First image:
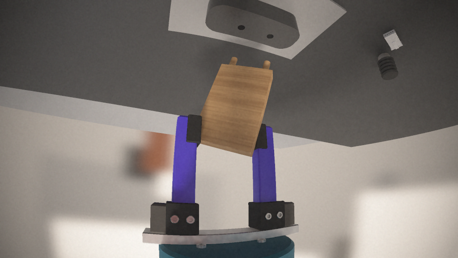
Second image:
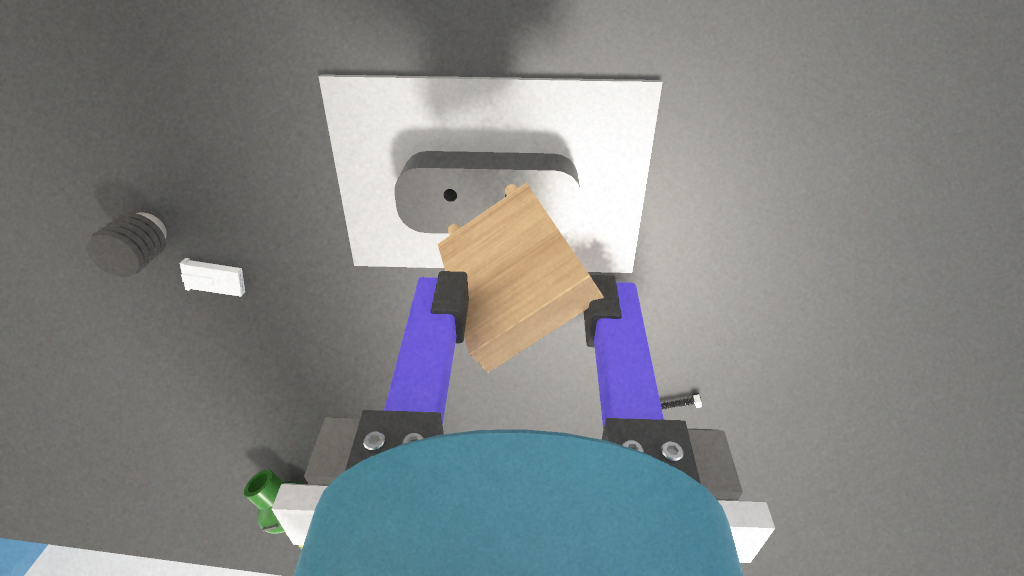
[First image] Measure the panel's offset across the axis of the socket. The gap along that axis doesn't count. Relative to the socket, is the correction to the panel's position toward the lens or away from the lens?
Toward the lens

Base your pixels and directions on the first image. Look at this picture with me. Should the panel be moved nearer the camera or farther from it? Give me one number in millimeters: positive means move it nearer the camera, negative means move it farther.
+5 mm

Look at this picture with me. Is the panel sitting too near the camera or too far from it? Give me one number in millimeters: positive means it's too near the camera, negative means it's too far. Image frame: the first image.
-5 mm

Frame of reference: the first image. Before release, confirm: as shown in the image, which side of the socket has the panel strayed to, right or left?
Left

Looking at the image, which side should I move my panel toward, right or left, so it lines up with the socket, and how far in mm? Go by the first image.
Right, 5 mm

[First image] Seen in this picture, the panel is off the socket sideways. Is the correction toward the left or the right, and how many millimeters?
Toward the right, 5 mm

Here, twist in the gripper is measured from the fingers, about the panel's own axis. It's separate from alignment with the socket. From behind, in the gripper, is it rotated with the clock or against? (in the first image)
against

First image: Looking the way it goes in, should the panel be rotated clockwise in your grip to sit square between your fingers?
Yes

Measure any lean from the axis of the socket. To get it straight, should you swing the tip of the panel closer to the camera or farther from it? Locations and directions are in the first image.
closer

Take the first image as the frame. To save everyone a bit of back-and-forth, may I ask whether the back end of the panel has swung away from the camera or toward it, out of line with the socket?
Toward

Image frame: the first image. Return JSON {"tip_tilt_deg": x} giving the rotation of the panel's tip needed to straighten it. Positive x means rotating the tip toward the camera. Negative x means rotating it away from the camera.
{"tip_tilt_deg": 8}

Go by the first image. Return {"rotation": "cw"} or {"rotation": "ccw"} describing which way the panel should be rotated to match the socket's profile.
{"rotation": "cw"}

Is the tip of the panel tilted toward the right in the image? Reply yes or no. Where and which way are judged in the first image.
yes

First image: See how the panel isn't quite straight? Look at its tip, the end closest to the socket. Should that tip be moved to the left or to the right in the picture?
Left
